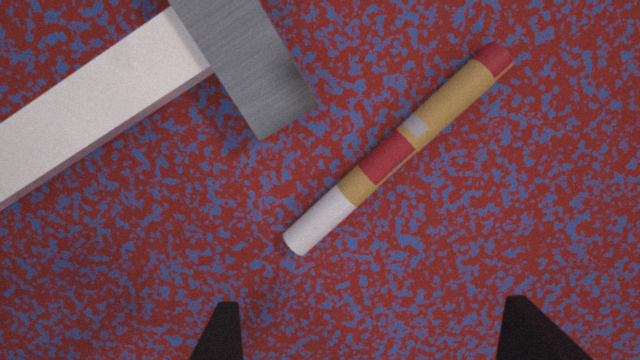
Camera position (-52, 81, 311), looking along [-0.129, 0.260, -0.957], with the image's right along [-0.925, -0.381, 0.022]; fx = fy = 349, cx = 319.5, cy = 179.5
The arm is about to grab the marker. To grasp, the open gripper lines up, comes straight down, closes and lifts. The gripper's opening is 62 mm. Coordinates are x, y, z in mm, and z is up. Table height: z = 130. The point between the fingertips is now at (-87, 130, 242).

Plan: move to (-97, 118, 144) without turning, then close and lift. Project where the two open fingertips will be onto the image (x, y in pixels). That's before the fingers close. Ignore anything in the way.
(304, 183) and (427, 181)

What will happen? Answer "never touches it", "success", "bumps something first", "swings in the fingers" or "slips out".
slips out
